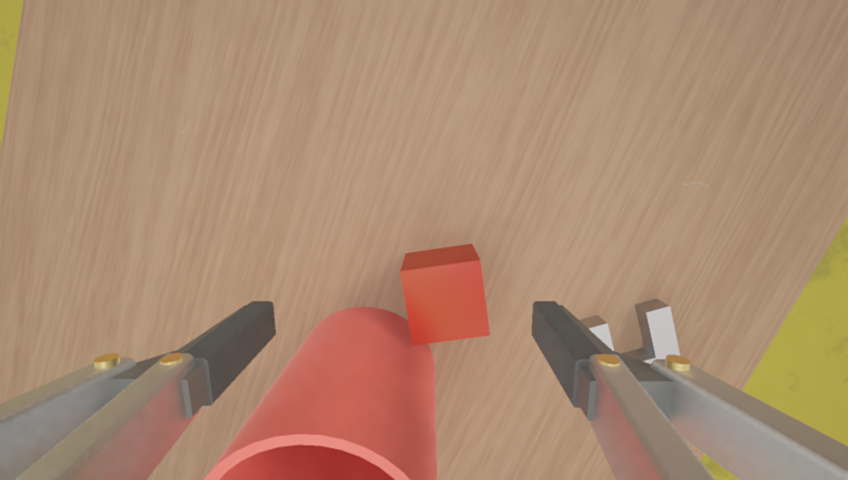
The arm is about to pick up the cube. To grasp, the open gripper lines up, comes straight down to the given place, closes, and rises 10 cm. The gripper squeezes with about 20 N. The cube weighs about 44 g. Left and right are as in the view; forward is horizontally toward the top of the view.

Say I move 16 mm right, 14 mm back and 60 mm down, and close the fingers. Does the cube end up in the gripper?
Yes.

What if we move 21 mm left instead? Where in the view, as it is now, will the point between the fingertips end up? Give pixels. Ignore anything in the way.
[341, 318]

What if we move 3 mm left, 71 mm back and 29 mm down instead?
[401, 444]
